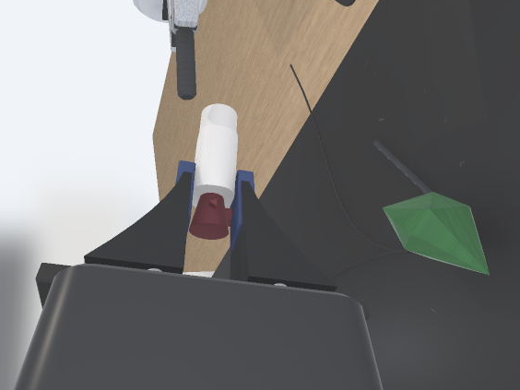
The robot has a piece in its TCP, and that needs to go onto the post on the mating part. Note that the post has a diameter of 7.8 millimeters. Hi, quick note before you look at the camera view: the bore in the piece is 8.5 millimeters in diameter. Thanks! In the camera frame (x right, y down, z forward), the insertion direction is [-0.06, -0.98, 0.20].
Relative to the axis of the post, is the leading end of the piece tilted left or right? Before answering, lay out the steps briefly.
Leading end at [219, 115]
50 mm back along its center line: [210, 217]
If it were straight, that would be at [225, 228]
The difference has a component of 15.7 px left
At about 2.51 px/mm, that's 15.7 / 2.51 = 6.3 mm
Its tail end leans asin(6.3 / 50) = 7° that way, so its leading end points right
Answer: right
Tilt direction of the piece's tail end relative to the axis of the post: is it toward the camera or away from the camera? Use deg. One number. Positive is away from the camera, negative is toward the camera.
-17
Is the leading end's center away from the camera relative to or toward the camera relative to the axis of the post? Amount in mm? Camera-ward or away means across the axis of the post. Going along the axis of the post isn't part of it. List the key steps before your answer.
Leading end at [219, 115], post at [187, 97]
Gap along the axis ≈ 2.7 mm
Pushed straight on, it lands at [219, 109]
Its miss has a component of 13.4 px away from the camera
Scale that way ≈ 1.01 px/mm
Offset = 13.4 / 1.01 = 13.3 mm
Answer: 13.3 mm away
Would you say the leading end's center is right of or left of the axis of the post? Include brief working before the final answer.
Leading end at [219, 115], post at [187, 97]
Gap along the axis ≈ 2.7 mm
Pushed straight on, it lands at [219, 109]
Its miss has a component of 31.4 px right
Scale that way ≈ 2.36 px/mm
Offset = 31.4 / 2.36 = 13.3 mm
Answer: right
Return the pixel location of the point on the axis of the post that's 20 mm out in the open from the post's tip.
[188, 143]
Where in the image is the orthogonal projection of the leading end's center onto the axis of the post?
[187, 103]
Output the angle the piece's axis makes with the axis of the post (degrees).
19
